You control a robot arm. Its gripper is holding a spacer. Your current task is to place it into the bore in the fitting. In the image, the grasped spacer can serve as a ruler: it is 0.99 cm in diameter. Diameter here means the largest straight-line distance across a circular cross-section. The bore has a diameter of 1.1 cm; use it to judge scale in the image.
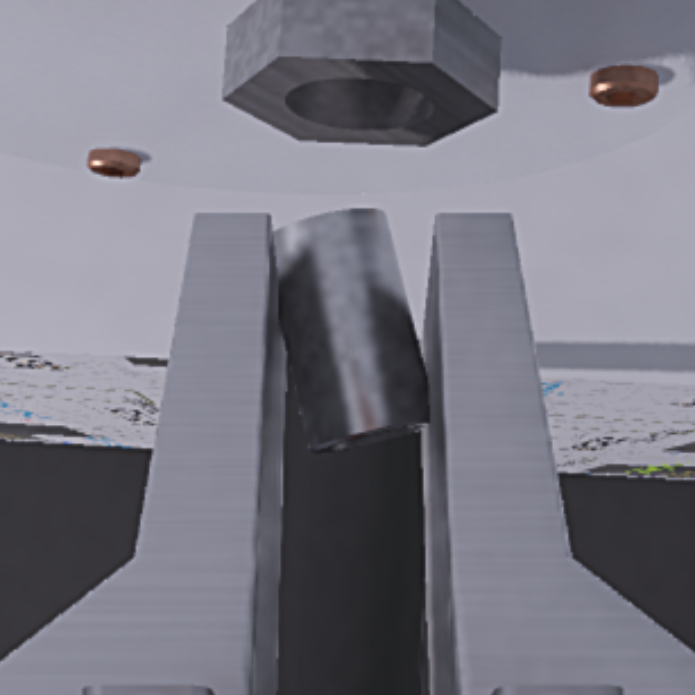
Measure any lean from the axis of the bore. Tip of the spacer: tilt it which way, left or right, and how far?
17° to the right

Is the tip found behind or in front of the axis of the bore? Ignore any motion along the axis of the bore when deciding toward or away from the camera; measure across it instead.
behind

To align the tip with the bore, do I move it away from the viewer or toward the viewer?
toward
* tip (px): [324, 230]
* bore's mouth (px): [359, 105]
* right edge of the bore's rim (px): [433, 110]
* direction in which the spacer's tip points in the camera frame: [-0.23, -0.96, 0.16]
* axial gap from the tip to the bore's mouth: 8.5 mm
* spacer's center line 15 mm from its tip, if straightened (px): [311, 426]
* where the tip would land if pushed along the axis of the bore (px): [330, 123]
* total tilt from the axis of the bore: 17 degrees
